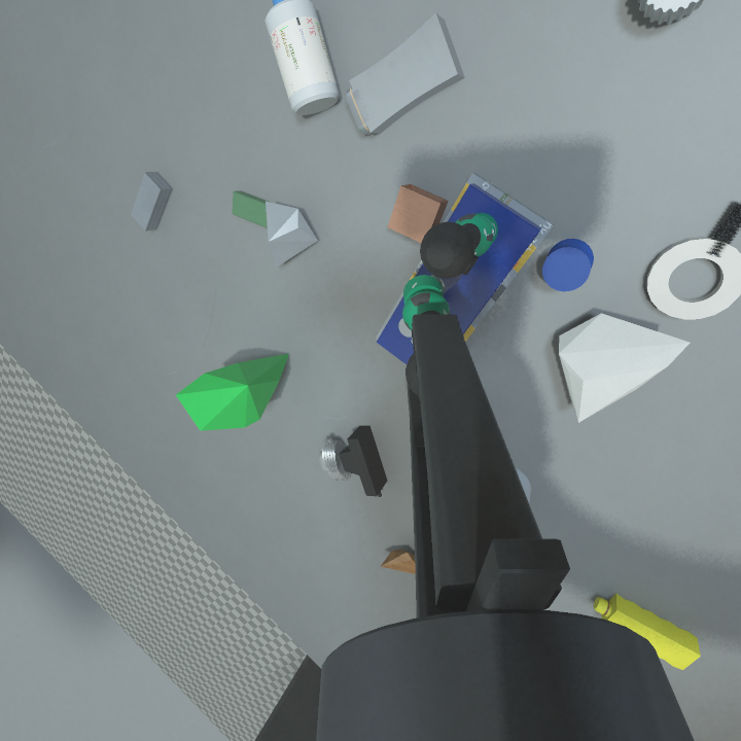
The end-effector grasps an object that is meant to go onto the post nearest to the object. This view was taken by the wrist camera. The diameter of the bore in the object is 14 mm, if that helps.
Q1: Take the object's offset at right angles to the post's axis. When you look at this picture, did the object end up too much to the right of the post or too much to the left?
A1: left
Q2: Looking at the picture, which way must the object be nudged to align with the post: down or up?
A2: Down
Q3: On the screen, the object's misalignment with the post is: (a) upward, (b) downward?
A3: (a) upward
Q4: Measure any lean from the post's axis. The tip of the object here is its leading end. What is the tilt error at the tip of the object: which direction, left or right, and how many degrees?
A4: Left, 25°
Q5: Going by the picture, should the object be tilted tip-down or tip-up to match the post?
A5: tip-down
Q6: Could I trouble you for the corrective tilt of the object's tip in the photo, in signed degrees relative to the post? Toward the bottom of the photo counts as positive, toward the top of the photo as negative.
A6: +15°
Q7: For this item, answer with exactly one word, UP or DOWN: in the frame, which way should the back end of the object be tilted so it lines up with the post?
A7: UP
